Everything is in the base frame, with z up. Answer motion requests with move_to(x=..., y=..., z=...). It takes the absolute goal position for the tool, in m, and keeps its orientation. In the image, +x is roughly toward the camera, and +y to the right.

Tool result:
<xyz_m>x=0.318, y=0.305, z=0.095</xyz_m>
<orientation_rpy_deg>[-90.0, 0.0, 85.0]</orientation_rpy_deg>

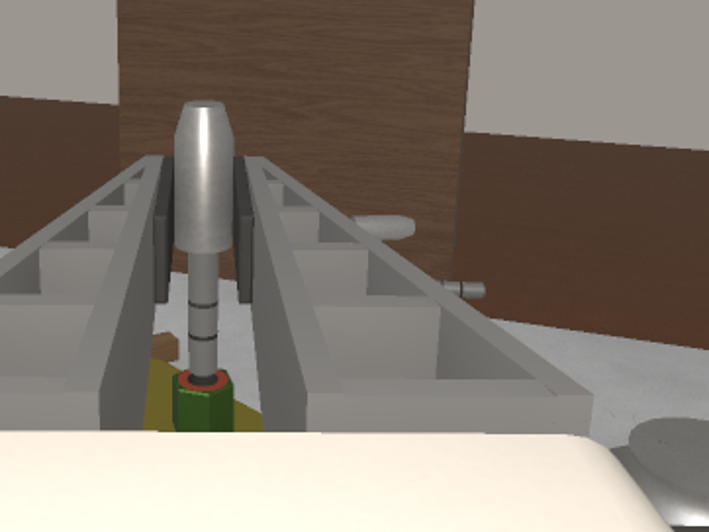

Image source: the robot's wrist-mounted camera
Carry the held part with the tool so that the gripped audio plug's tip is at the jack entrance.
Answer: move_to(x=0.318, y=0.305, z=0.094)
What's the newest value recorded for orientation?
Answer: [-90.0, 0.0, 85.0]
